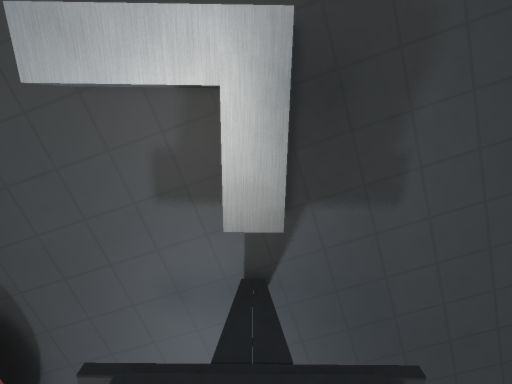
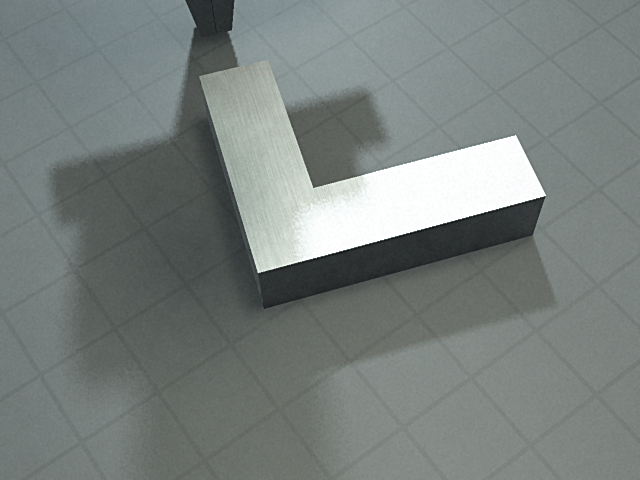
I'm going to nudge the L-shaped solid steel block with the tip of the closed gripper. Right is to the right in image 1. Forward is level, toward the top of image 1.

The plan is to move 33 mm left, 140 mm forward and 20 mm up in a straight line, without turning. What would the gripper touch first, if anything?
The L-shaped solid steel block
